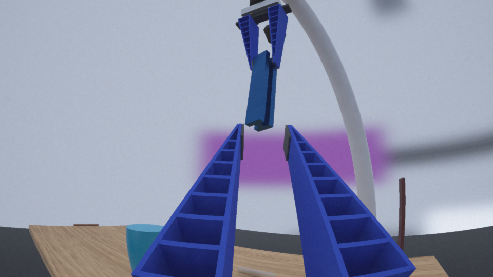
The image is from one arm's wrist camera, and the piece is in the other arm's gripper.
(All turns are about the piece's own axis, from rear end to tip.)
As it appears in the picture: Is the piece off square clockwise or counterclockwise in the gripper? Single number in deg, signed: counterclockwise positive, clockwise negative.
16
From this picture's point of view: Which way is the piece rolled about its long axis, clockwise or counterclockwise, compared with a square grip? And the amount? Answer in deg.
Counterclockwise, 16°
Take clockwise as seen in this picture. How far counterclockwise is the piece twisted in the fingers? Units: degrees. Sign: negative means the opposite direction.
16
